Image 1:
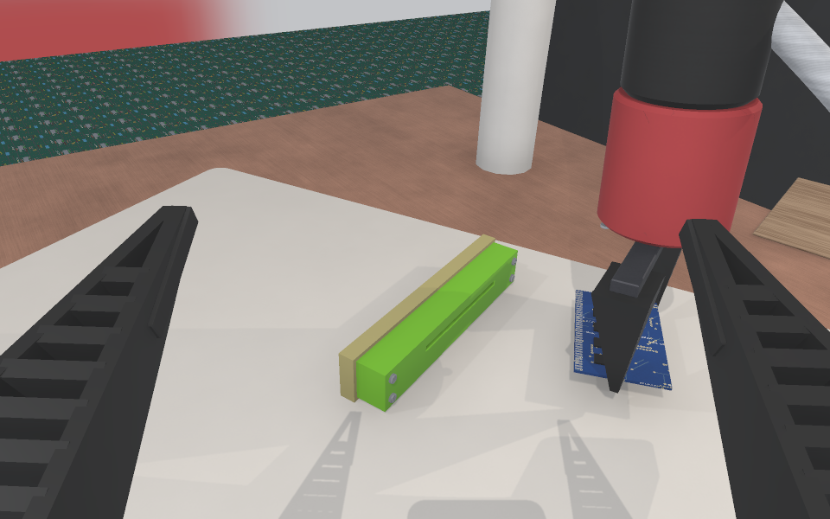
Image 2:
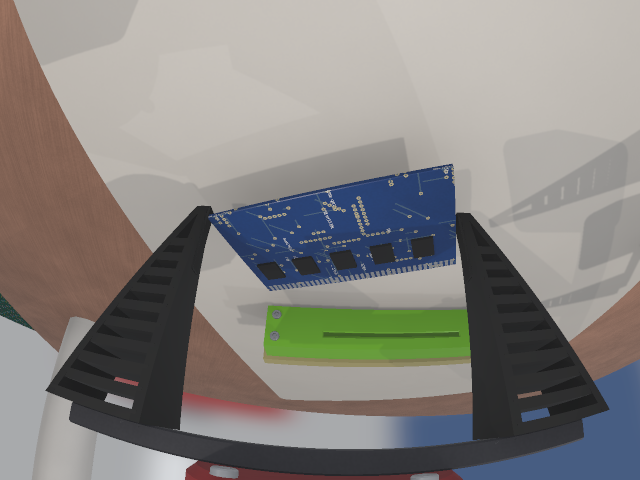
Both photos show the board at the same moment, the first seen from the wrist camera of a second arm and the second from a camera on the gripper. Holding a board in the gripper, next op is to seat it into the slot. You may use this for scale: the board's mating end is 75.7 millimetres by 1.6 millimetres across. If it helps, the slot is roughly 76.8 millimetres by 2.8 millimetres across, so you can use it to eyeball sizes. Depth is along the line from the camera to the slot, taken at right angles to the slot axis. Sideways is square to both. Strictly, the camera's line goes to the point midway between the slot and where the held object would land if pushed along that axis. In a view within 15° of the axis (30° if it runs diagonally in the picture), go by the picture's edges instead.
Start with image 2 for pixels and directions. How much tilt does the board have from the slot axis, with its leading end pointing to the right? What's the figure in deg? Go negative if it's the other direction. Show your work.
Leading end at (358, 278)
30 mm back along its center line: (336, 229)
If it were straight, that would be at (369, 228)
The difference has a component of 30.1 px to the left
At about 3.11 px/mm, that's 30.1 / 3.11 = 9.7 mm
Its back end leans asin(9.7 / 30) = 19° that way, so its leading end points to the right
Answer: 19

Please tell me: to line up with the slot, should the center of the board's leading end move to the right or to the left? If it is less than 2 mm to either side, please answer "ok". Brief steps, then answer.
Leading end at (358, 278), slot at (394, 335)
Gap along the axis ≈ 56.5 mm
Pushed straight in, it lands at (344, 332)
Its miss has a component of 46.8 px to the left
Scale that way ≈ 1.85 px/mm
Offset = 46.8 / 1.85 = 25.3 mm
Answer: right

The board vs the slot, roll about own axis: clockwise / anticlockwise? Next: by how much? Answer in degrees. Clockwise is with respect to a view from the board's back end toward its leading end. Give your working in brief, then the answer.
Across its leading end, its midline runs from (273, 289) to (451, 263)
Matched to the slot, that would run from (273, 290) to (451, 262)
So it's rolled about 1° clockwise
Answer: clockwise, 1 deg
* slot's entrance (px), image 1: (463, 313)
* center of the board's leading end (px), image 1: (574, 327)
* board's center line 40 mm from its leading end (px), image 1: (649, 340)
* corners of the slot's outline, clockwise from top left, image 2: (324, 331), (458, 331), (458, 336), (324, 336)
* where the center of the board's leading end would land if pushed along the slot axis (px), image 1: (485, 293)

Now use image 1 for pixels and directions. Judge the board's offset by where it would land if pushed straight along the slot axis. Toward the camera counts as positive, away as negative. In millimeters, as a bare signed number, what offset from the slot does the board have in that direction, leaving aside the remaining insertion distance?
-22.1

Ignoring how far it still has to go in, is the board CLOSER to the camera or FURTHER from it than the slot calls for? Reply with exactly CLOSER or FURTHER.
FURTHER

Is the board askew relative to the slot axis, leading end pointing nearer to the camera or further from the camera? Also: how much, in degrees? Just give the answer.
nearer, 17 deg

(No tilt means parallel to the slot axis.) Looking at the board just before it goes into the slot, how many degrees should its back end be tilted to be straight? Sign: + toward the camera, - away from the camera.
+17°
